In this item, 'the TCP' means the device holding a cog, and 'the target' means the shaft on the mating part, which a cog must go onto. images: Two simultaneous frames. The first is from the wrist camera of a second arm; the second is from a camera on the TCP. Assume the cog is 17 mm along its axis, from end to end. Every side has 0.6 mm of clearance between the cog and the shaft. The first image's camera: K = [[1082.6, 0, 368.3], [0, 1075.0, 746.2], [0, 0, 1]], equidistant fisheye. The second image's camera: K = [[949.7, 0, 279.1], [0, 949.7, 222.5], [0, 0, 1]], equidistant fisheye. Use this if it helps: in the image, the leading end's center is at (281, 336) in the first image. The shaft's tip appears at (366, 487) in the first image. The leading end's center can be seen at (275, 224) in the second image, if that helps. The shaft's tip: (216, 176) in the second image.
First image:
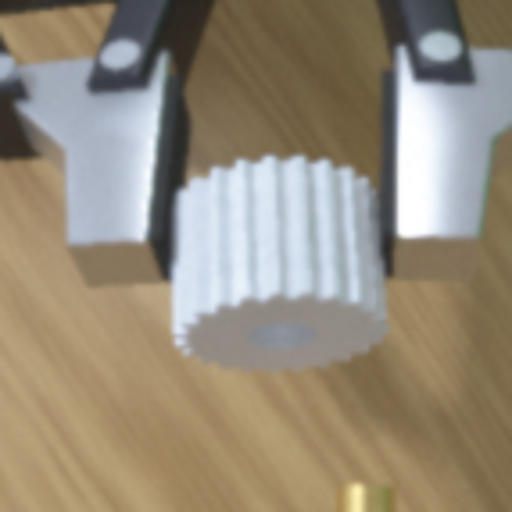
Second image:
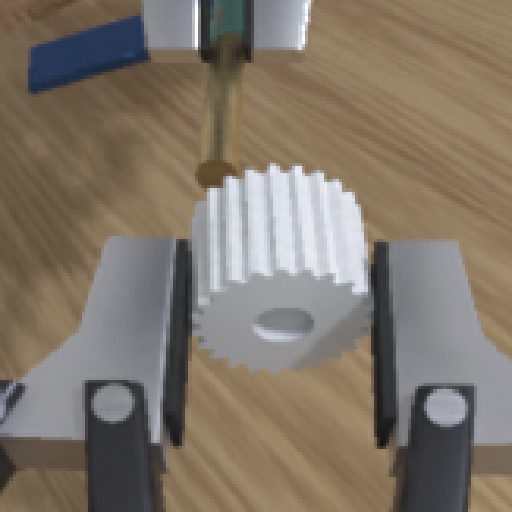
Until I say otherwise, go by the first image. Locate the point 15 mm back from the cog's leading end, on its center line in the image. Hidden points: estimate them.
(276, 218)
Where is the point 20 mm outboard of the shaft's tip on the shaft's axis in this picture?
(366, 316)
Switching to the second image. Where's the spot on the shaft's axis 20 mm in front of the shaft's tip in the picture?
(208, 265)
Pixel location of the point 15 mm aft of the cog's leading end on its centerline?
(282, 314)
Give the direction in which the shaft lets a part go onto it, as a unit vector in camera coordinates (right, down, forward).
[0.00, -0.64, 0.76]
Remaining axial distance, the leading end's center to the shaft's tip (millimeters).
17 mm
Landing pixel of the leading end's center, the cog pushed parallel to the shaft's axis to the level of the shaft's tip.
(276, 152)
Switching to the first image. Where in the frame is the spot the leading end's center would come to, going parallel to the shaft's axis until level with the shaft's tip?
(281, 484)
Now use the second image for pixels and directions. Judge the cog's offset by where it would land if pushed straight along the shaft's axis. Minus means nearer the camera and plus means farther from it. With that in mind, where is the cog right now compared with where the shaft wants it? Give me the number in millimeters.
-5 mm
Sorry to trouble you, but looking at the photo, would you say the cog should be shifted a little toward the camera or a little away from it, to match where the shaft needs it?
away
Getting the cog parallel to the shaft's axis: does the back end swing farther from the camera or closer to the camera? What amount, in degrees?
closer, 9 degrees
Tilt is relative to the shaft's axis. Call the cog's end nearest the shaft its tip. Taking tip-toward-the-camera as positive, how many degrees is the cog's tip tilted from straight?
9 degrees
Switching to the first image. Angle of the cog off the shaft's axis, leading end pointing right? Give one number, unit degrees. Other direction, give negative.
3
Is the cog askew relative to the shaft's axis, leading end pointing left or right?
right
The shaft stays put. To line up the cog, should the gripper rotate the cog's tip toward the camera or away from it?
Rotate the tip 9° away from the camera.
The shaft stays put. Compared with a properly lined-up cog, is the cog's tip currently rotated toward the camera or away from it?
The tip is rotated 9° toward the camera.
